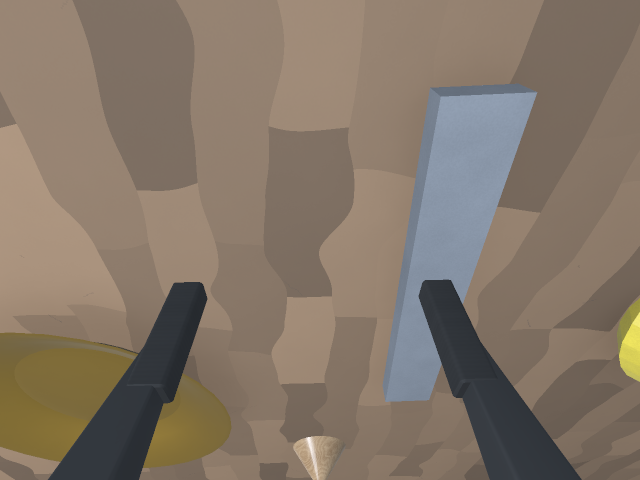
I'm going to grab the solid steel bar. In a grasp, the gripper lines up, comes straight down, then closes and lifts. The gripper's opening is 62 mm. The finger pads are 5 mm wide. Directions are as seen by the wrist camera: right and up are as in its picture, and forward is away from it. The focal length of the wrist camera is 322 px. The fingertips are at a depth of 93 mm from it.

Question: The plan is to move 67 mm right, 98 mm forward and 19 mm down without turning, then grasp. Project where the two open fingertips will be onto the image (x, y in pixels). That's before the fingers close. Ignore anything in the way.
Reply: (378, 297) and (482, 296)

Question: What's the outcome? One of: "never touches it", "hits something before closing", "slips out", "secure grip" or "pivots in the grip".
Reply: secure grip
